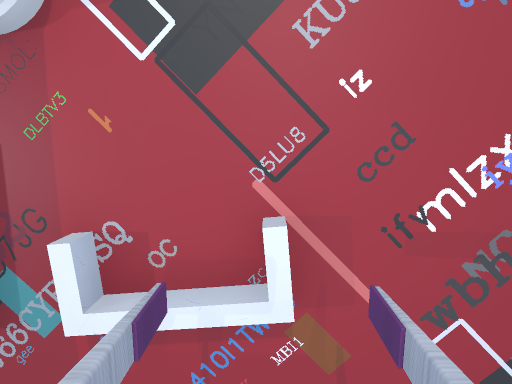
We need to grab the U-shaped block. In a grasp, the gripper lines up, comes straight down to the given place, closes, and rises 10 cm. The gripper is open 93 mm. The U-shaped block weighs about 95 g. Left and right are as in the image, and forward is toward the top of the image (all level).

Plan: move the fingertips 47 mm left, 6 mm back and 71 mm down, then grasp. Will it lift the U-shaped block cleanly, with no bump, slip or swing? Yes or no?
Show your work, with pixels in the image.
Open fingertips: (133, 254) and (266, 256)
Their height above the table: 11 mm
Way in: a finger hits the U-shaped block at (268, 253).
Answer: No
